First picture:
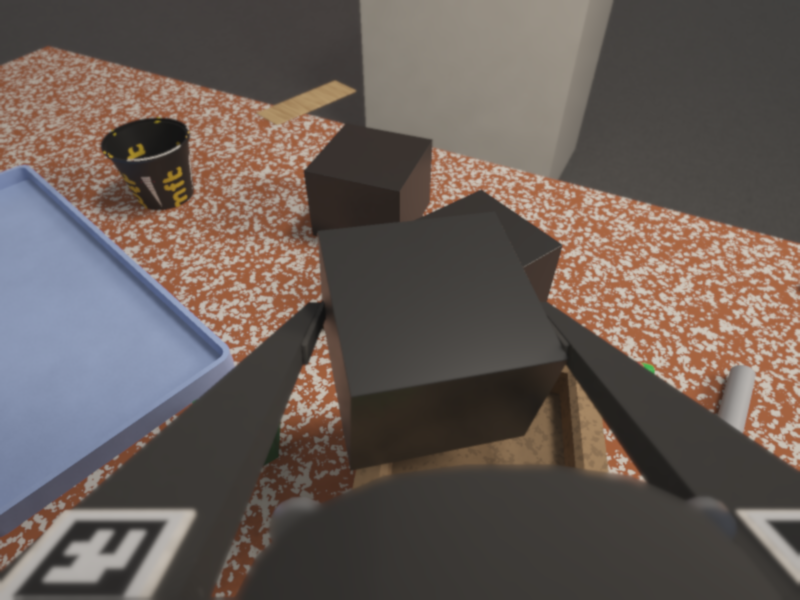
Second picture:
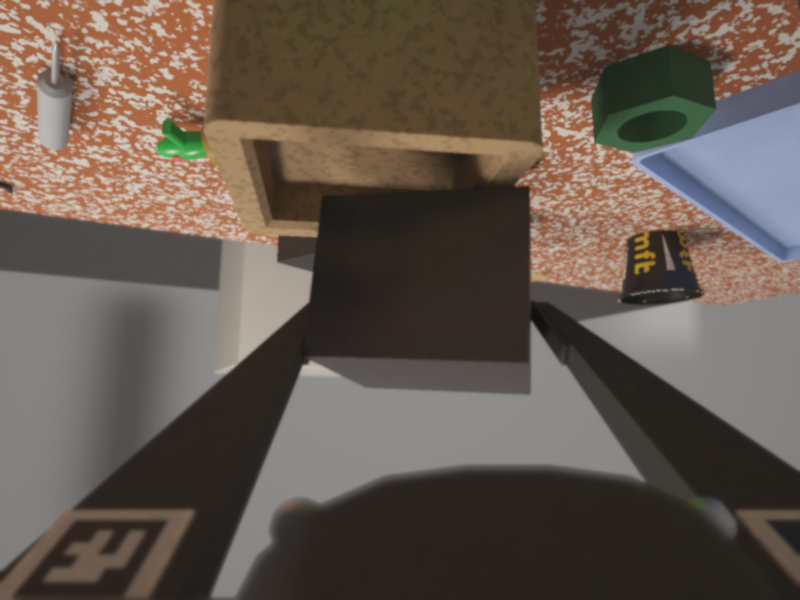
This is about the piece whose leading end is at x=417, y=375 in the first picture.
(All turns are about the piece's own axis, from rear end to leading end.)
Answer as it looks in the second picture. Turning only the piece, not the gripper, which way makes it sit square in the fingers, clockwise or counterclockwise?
Clockwise
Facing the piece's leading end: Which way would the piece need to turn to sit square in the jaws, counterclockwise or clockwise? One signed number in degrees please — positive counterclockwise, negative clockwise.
+13
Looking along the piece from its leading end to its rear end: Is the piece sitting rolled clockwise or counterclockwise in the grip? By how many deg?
13° clockwise
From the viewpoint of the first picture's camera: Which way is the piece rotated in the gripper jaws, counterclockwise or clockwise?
Counterclockwise
